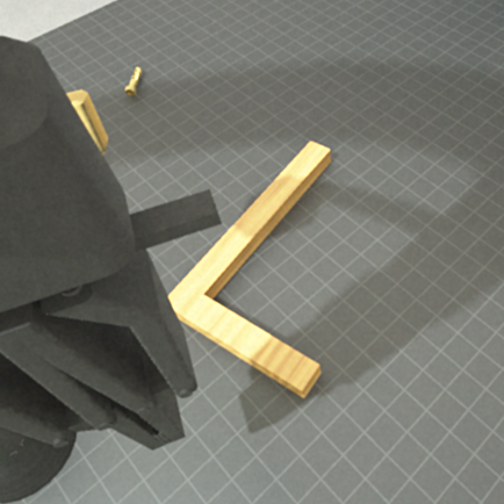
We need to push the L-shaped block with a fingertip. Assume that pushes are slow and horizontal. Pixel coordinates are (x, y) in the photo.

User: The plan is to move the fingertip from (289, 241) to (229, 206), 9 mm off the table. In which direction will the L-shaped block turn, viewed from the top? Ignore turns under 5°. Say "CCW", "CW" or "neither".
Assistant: CCW

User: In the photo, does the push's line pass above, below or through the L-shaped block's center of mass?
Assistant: Above it

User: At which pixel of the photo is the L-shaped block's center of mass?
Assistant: (254, 261)
